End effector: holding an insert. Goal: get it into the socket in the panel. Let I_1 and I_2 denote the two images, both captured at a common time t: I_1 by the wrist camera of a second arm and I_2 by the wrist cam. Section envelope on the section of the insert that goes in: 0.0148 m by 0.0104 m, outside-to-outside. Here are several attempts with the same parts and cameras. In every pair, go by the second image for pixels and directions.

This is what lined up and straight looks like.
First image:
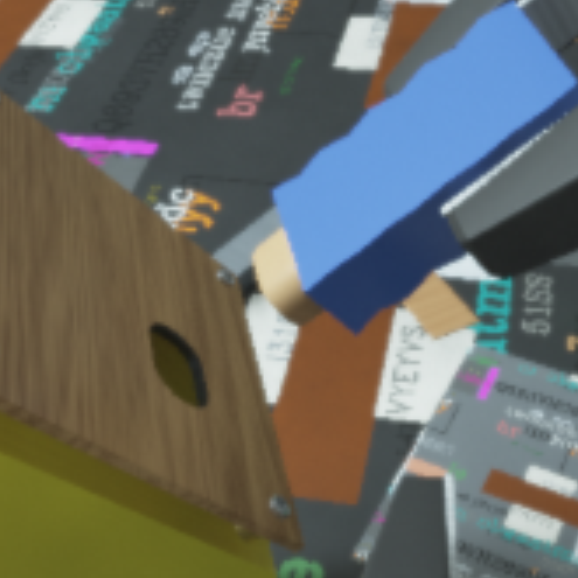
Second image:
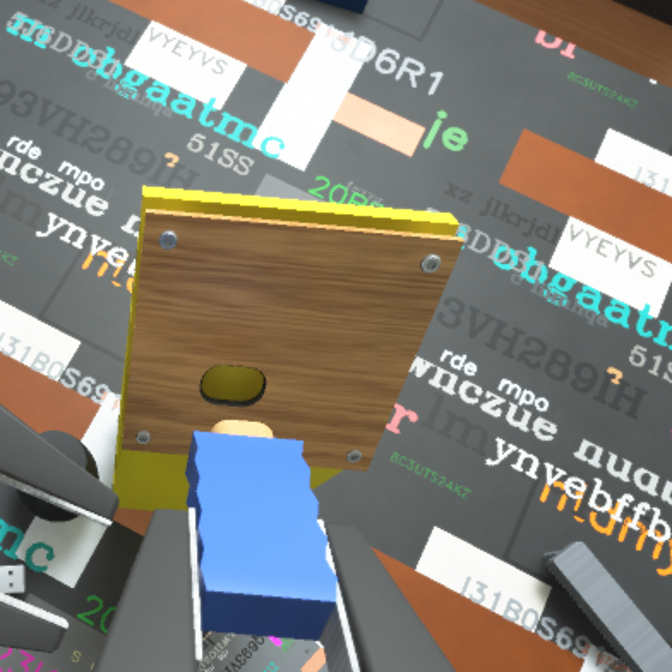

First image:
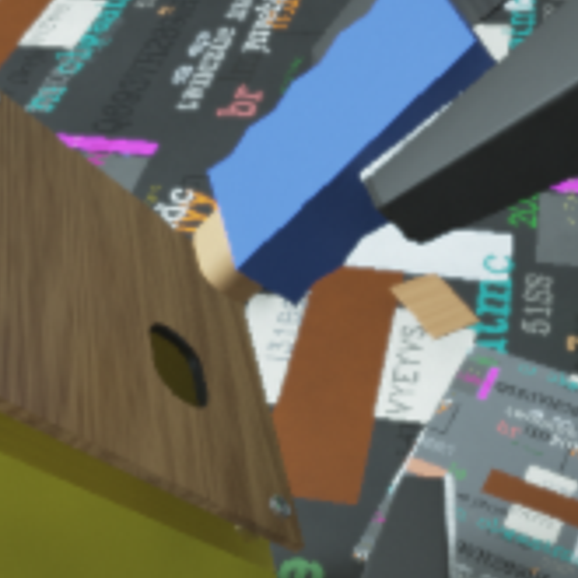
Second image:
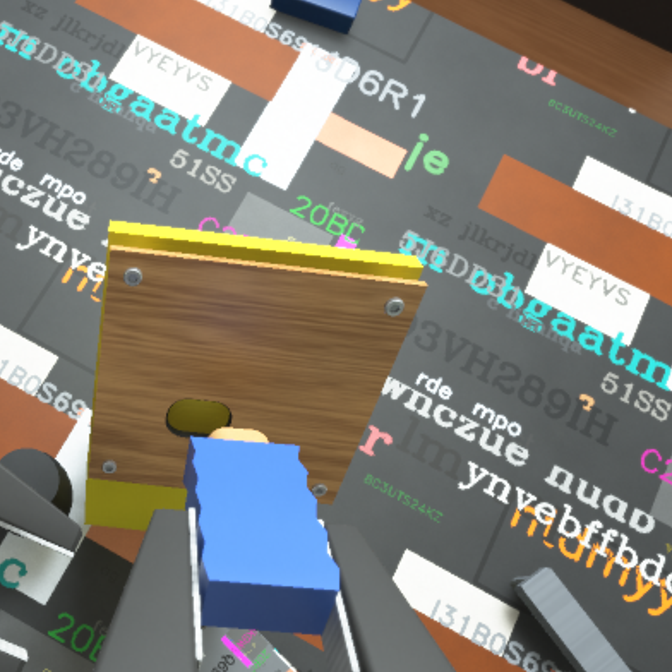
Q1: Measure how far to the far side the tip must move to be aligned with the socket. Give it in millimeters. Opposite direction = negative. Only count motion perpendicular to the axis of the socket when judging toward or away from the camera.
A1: 2
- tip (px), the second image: (236, 446)
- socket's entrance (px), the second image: (198, 419)
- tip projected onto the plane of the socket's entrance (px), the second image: (231, 409)

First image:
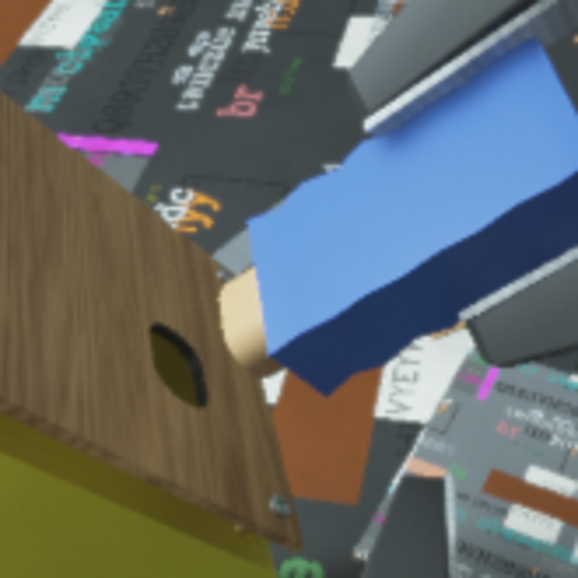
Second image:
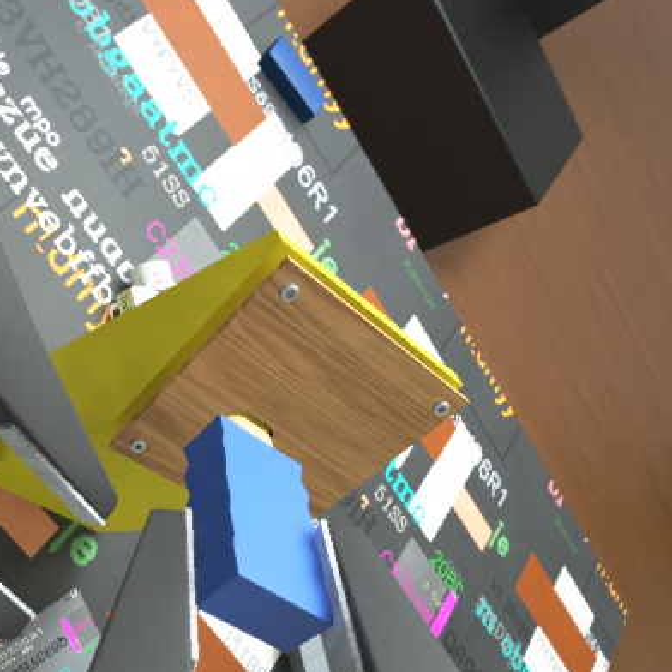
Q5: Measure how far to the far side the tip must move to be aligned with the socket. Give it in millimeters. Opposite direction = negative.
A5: 17
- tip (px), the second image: (239, 437)
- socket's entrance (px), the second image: (242, 434)
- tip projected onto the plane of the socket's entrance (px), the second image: (226, 389)

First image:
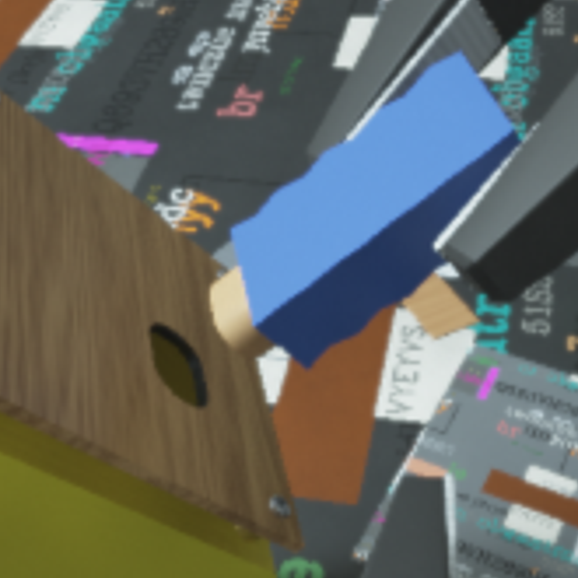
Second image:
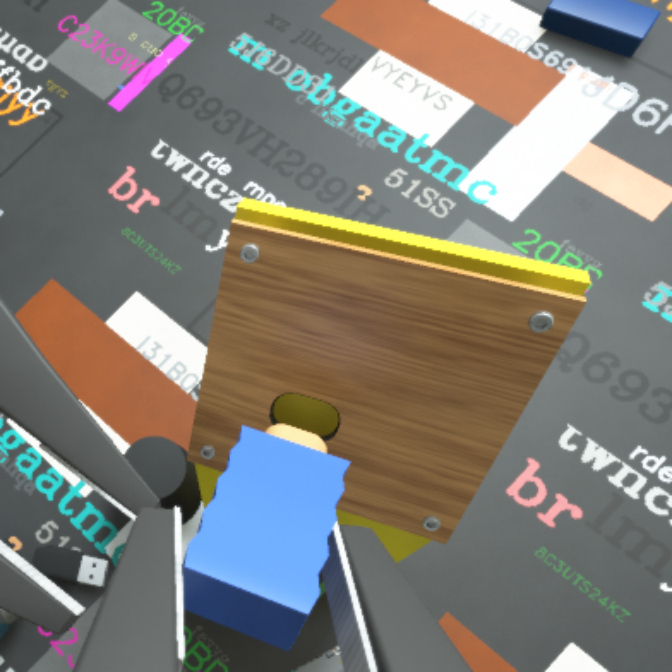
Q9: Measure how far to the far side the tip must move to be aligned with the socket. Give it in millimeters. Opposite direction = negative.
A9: 0
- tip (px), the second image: (293, 445)
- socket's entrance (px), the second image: (304, 418)
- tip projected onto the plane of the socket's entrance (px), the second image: (304, 418)

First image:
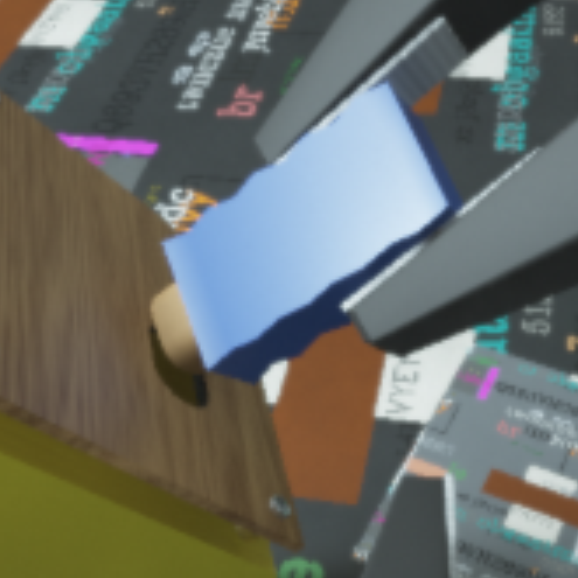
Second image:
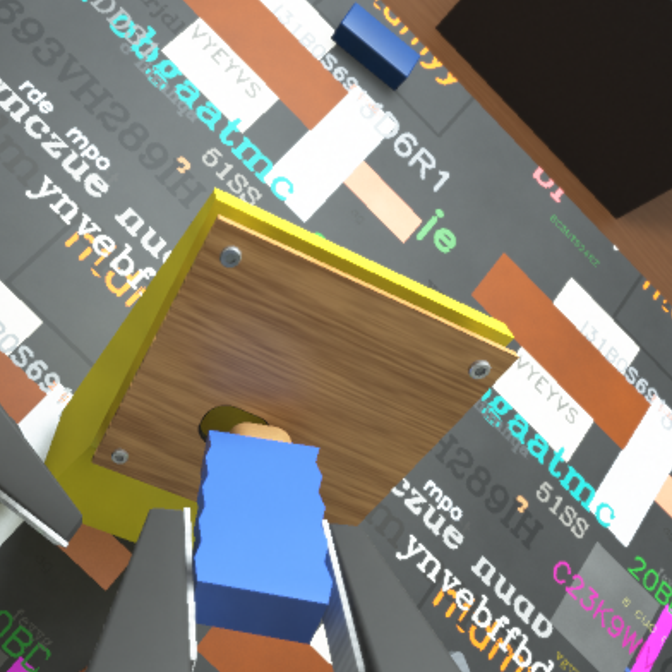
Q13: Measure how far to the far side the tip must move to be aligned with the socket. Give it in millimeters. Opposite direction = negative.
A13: -3
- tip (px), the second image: (257, 441)
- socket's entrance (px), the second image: (234, 431)
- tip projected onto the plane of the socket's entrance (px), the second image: (257, 439)
